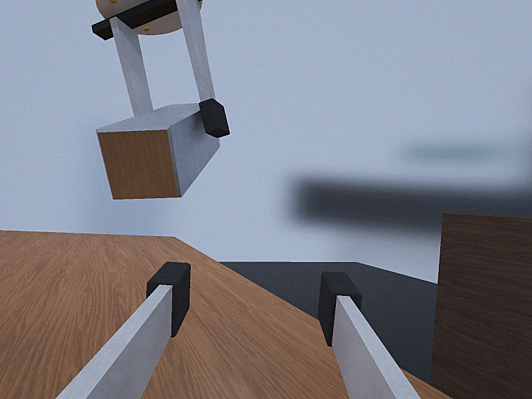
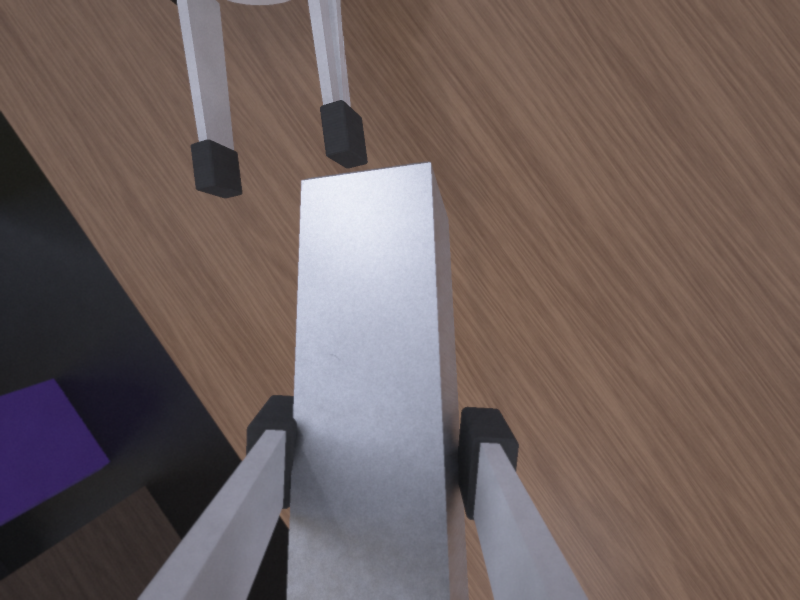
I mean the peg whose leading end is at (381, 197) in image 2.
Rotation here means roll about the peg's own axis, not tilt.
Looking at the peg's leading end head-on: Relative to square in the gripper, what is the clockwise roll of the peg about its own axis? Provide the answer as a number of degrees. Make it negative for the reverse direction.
+15
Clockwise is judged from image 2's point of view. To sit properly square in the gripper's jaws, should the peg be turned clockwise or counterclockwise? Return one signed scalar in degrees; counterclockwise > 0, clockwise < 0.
-15
